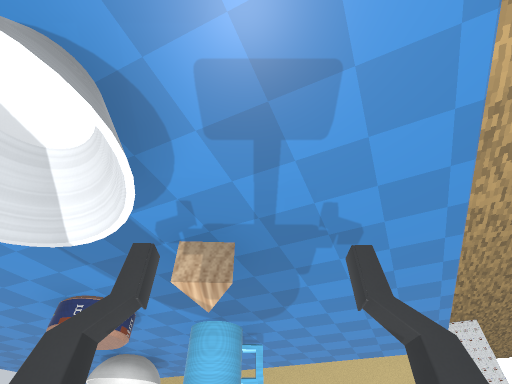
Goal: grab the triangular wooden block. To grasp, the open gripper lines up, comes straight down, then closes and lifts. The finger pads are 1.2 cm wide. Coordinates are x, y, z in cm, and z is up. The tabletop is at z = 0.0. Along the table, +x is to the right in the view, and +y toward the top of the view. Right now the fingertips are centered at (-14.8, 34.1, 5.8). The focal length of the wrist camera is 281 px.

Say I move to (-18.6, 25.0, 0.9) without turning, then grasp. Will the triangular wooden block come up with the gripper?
Yes

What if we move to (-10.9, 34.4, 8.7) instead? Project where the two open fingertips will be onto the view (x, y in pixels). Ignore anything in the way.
(238, 311) and (469, 313)

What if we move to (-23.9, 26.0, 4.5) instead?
(61, 295) and (187, 296)
